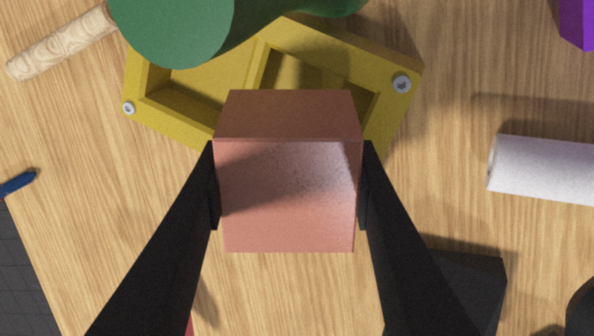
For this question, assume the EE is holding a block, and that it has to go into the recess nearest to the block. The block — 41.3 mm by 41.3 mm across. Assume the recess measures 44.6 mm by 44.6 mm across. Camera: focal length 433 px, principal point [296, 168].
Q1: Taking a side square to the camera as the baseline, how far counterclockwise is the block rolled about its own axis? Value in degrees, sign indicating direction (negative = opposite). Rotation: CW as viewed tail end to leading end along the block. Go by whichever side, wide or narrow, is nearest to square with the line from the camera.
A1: 2

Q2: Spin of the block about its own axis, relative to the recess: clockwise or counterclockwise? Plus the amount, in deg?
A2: counterclockwise, 18°

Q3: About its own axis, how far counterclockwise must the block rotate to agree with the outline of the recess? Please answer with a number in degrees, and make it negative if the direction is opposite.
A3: -18

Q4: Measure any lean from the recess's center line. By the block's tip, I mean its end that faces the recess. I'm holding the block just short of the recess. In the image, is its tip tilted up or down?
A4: Up

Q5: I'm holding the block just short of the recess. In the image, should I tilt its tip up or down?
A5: Down

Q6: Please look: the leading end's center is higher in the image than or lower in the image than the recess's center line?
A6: lower

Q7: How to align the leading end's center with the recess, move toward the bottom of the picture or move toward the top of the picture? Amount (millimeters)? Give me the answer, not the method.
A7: up, 2.2 mm

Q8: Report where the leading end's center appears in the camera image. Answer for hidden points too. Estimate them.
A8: [290, 141]

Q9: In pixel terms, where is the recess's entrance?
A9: [301, 121]

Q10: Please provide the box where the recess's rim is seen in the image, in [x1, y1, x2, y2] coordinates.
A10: [240, 48, 374, 189]

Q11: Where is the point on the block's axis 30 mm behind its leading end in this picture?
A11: [289, 186]

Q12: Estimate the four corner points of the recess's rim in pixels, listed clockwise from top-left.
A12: [268, 48], [374, 94], [332, 189], [240, 145]

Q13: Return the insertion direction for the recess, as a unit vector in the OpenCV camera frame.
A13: [0.33, -0.38, 0.86]

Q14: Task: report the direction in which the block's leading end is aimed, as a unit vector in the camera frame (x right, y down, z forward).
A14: [0.00, -0.52, 0.86]

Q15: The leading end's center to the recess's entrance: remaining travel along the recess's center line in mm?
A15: 17.5 mm

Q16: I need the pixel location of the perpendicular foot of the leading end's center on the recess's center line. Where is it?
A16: [286, 135]

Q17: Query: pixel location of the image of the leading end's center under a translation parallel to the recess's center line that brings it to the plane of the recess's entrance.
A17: [305, 127]

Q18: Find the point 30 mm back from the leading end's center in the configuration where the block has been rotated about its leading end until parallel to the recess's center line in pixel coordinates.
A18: [256, 173]
